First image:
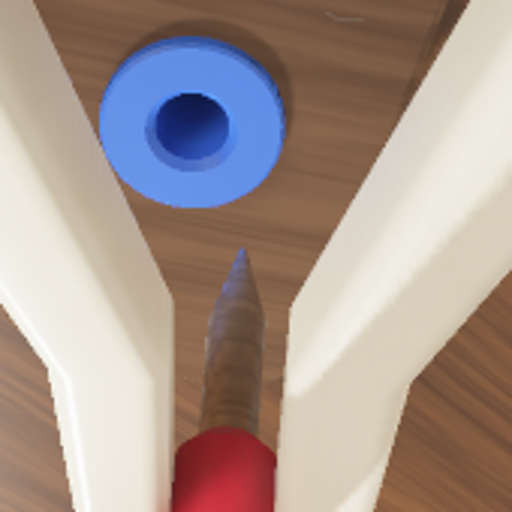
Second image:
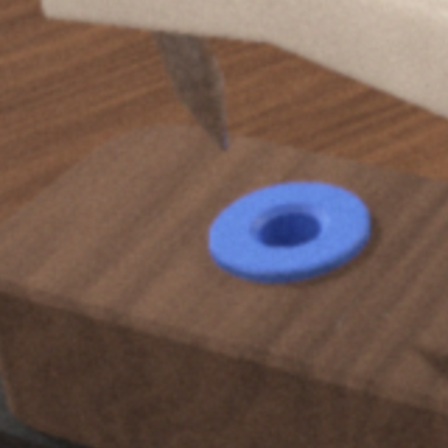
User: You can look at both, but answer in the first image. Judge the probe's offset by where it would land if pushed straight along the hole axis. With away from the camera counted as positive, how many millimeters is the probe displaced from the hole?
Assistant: 3.8 mm
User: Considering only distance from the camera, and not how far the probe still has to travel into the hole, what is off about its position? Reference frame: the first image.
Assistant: It is too far from the camera
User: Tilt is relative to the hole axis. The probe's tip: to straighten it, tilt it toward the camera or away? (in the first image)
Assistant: Away, by 14°.
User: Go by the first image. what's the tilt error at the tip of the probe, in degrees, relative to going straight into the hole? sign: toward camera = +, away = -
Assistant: +14°
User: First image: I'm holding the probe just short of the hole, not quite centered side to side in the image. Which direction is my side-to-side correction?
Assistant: Leftward.
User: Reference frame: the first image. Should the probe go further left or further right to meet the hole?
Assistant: left
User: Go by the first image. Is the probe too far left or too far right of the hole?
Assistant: right
